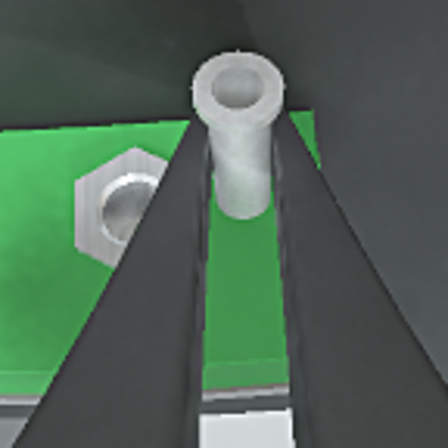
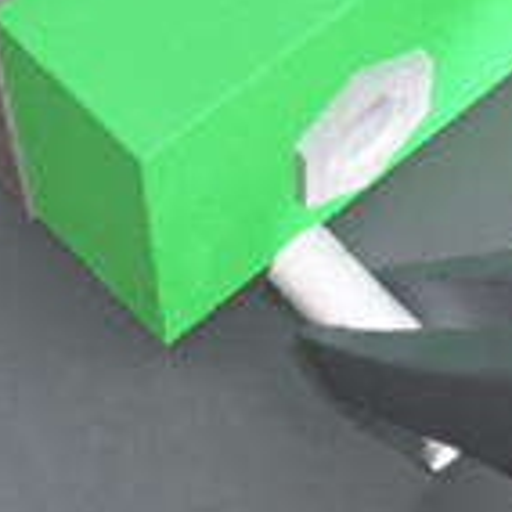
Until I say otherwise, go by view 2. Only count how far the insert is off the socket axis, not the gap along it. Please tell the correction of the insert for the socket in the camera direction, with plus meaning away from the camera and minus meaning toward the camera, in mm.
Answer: +8.1 mm
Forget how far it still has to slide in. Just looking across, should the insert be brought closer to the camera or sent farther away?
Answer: farther away
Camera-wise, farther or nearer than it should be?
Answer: Nearer
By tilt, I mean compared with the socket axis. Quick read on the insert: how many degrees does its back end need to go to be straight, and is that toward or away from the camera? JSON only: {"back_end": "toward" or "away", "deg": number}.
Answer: {"back_end": "toward", "deg": 6}
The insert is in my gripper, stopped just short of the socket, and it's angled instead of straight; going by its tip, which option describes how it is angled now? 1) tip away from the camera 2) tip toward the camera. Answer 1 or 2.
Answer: 2
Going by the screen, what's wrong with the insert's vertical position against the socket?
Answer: It's low
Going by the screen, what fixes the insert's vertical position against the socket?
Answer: Bring it higher
